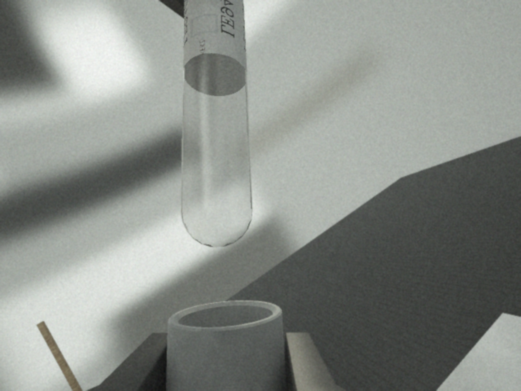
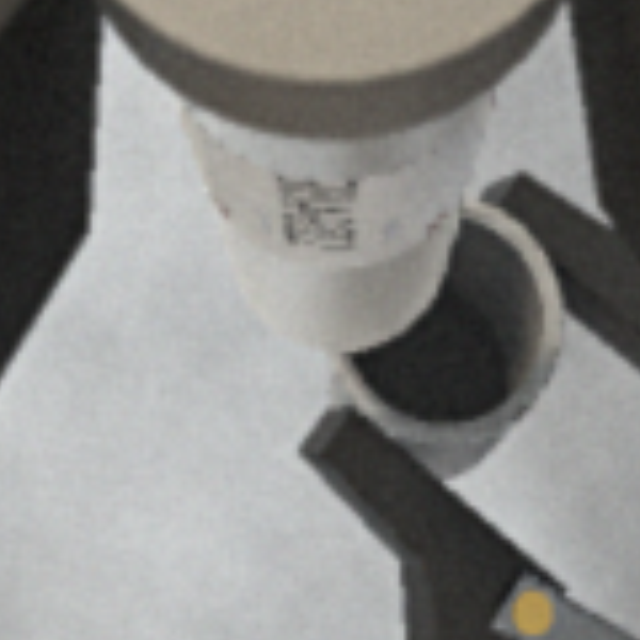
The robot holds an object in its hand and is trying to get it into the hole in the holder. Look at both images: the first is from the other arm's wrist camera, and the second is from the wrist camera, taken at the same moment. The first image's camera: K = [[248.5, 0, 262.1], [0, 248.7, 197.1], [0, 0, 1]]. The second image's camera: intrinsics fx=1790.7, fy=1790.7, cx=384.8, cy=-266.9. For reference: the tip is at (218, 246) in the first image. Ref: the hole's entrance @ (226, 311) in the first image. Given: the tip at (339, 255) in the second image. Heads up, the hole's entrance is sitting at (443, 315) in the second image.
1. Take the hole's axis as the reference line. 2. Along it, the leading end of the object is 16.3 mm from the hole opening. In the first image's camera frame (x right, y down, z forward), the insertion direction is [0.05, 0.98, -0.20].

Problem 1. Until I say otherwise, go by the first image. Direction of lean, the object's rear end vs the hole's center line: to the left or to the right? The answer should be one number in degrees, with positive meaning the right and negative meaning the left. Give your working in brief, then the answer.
Tip at (218, 246)
50 mm back along its center line: (216, 101)
If it were straight, that would be at (216, 101)
The difference has a component of 0.0 px to the right
At about 2.9 px/mm, that's 0.0 / 2.9 = 0.0 mm
Its rear end leans asin(0.0 / 50) = 0° that way
So: 0
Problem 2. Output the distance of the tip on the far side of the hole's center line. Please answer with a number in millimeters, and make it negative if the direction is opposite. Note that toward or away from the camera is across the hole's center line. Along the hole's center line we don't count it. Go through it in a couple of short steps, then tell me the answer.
Tip at (218, 246), hole at (226, 311)
Gap along the axis ≈ 16.3 mm
Pushed straight in, it lands at (218, 302)
Its miss has a component of 9.7 px further from the camera
Scale that way ≈ 0.79 px/mm
Offset = 9.7 / 0.79 = 12.3 mm
So: +12.3
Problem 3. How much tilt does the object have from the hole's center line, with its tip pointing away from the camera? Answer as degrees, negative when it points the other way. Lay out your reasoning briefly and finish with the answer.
Tip at (218, 246)
50 mm back along its center line: (216, 101)
If it were straight, that would be at (216, 101)
The difference has a component of 0.0 px further from the camera
At about 1.65 px/mm, that's 0.0 / 1.65 = 0.0 mm
Its rear end leans asin(0.0 / 50) = 0° that way
So: 0
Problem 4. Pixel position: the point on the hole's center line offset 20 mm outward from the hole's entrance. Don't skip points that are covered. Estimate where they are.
(225, 231)
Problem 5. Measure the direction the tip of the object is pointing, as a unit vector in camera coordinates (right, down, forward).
[0.05, 0.98, -0.20]
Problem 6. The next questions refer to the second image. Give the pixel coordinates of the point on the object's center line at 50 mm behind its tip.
(337, 147)
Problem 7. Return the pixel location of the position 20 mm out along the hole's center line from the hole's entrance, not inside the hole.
(453, 287)
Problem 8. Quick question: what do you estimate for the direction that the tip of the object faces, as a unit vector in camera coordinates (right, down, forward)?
[-0.02, 0.44, 0.90]
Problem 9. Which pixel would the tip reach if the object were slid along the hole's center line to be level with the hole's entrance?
(340, 280)
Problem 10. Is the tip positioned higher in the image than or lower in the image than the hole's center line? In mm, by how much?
higher, 3.8 mm
